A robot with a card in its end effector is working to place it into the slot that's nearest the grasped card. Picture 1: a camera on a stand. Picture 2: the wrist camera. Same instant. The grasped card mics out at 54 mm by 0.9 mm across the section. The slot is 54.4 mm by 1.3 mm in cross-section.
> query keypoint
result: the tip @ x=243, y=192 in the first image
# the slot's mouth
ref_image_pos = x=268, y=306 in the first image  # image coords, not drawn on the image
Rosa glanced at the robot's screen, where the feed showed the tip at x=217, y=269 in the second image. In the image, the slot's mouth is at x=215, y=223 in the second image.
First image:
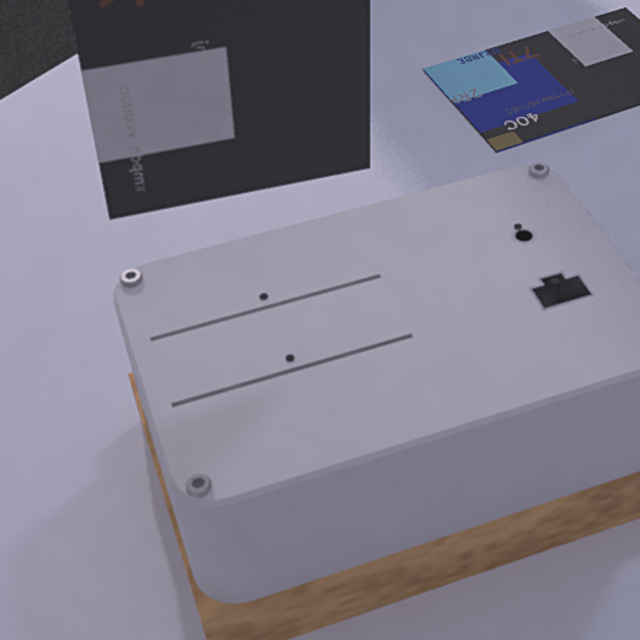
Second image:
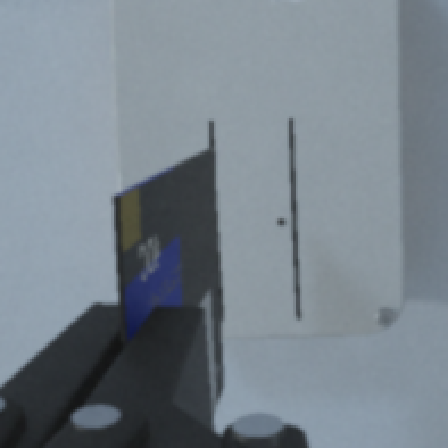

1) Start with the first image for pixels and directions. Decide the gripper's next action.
Tilt the card's rear end 3° to the left, pivoting on its tip. Shift the card 2 mm to the right and 5 mm further from the camera. Then push it straight in.
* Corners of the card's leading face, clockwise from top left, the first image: x=115, y=216, x=362, y=167, x=364, y=170, x=116, y=219
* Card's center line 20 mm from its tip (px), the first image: x=235, y=110
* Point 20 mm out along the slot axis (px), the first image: x=258, y=241
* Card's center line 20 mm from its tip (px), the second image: x=204, y=290
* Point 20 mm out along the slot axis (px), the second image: x=205, y=240
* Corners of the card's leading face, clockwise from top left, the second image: x=211, y=153, x=215, y=153, x=224, y=379, x=220, y=379
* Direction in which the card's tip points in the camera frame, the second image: [-0.08, -0.06, 1.00]
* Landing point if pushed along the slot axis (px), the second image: x=234, y=231
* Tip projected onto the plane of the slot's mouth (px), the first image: x=263, y=323
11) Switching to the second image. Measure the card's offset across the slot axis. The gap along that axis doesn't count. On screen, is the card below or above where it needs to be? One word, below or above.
below
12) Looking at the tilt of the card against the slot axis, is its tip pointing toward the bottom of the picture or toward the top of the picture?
Down
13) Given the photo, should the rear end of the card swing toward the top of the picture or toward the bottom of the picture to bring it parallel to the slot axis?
Down
